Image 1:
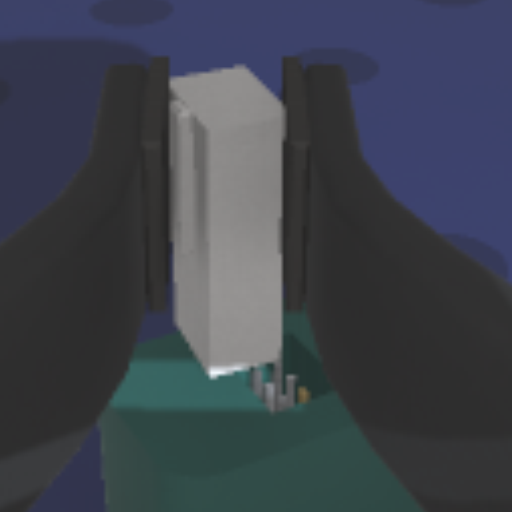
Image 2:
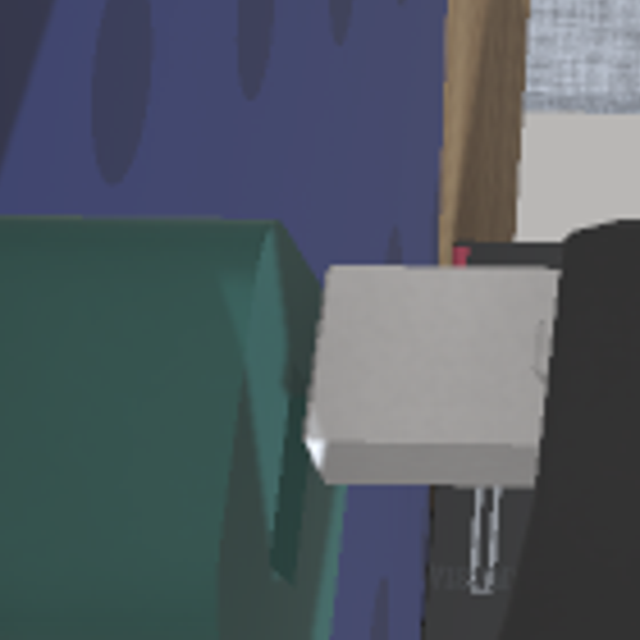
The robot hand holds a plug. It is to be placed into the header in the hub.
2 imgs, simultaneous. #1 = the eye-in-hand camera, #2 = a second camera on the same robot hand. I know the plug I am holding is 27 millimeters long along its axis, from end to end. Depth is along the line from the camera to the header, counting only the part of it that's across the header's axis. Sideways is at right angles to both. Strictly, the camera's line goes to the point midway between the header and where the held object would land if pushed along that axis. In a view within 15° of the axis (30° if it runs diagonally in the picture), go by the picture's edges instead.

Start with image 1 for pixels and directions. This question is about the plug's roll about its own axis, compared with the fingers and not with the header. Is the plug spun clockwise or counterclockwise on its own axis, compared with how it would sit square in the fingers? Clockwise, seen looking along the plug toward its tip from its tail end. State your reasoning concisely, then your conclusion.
Across its tip, its midline runs from (192,351) to (261,334)
Square in the fingers, that would run from (189,343) to (264,343)
So it's rolled about 22° counterclockwise
Final answer: counterclockwise
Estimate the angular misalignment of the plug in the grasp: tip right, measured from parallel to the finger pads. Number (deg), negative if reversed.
0
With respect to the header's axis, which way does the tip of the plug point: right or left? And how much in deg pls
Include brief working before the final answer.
Tip at (227,343)
20 mm back along its center line: (227,169)
If it were straight, that would be at (227,169)
The difference has a component of 0.0 px right
At about 10.83 px/mm, that's 0.0 / 10.83 = 0.0 mm
Its tail end leans asin(0.0 / 20) = 0° that way
Final answer: 0°
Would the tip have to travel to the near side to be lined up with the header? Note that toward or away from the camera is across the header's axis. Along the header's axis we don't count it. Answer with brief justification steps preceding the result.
Image 1: tip at (227,343), header at (282,371)
Image 2: tip at (323,374), header at (293,476)
Let g be the gap along the axis, d the offset away from image 1's camera, and s the offset to the right in image 1
s ≈ -5.6 mm
In image 1 it looks 2.6 mm out along the axis: 0.79 g + 0.62 d + 0.02 s = 2.6
In image 2 it looks -5.4 mm across the axis (down is positive): -0.77 d + 0.64 s = -5.4
Solving: g = 1.6 mm, d = 2.4 mm
Final answer: yes
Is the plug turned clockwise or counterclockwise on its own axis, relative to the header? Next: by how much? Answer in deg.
7° clockwise
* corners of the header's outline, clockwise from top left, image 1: (220,355), (290,332), (345,387), (273,413)
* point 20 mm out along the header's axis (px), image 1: (287,198)
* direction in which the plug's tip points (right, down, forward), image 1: [0.00, 0.87, 0.50]
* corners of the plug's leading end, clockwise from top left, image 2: (325,265), (343,313), (320,483), (300,441)
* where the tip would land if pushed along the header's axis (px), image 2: (294,373)
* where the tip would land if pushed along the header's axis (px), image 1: (227,356)
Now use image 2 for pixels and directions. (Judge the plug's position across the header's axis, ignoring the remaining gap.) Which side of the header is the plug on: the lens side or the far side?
the lens side
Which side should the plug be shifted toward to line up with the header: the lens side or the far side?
the far side
